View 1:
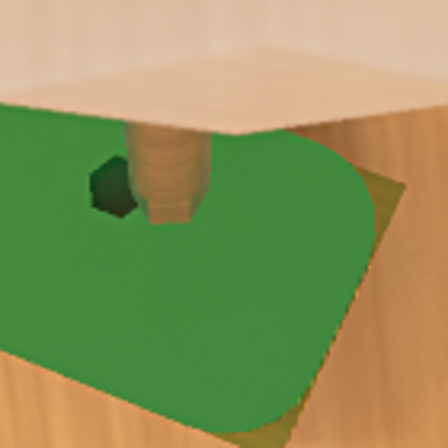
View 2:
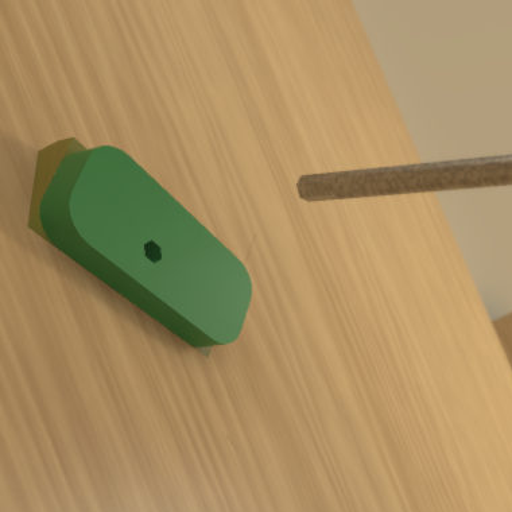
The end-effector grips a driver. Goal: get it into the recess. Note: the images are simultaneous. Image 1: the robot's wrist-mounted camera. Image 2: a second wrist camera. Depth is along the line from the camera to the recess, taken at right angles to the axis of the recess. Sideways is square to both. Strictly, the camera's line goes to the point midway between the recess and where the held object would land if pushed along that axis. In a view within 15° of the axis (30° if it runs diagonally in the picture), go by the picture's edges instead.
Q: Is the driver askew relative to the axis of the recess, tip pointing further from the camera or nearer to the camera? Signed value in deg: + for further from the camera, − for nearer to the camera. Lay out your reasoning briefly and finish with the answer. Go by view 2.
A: Tip at (303, 188)
50 mm back along its center line: (496, 171)
If it were straight, that would be at (500, 150)
The difference has a component of 6.6 px nearer to the camera
At about 1.46 px/mm, that's 6.6 / 1.46 = 4.5 mm
Its tail end leans asin(4.5 / 50) = 5° that way, so its tip points further from the camera
Answer: 5

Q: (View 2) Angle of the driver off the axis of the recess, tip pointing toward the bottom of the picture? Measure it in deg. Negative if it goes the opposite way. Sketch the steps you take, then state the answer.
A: Tip at (303, 188)
50 mm back along its center line: (496, 171)
If it were straight, that would be at (500, 150)
The difference has a component of 20.0 px toward the bottom of the picture
At about 4.95 px/mm, that's 20.0 / 4.95 = 4.0 mm
Its tail end leans asin(4.0 / 50) = 5° that way, so its tip points toward the top of the picture
Answer: -5

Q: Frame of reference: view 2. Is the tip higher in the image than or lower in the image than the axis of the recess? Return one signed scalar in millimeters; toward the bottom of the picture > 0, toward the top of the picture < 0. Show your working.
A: Tip at (303, 188), recess at (153, 251)
Gap along the axis ≈ 54.2 mm
Pushed straight in, it lands at (126, 223)
Its miss has a component of 33.2 px toward the top of the picture
Scale that way ≈ 4.02 px/mm
Offset = 33.2 / 4.02 = 8.3 mm
Answer: -8.3

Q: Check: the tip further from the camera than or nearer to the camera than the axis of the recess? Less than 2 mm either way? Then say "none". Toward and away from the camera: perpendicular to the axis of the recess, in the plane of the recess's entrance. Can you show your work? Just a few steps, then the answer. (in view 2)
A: Tip at (303, 188), recess at (153, 251)
Gap along the axis ≈ 54.2 mm
Pushed straight in, it lands at (126, 223)
Its miss has a component of 15.8 px nearer to the camera
Scale that way ≈ 2.93 px/mm
Offset = 15.8 / 2.93 = 5.4 mm
Answer: nearer
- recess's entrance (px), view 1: (118, 186)
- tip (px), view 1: (170, 190)
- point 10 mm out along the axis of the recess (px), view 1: (110, 177)
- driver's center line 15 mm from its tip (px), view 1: (168, 151)
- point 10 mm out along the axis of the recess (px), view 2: (182, 246)
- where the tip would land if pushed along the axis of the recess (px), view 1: (204, 237)
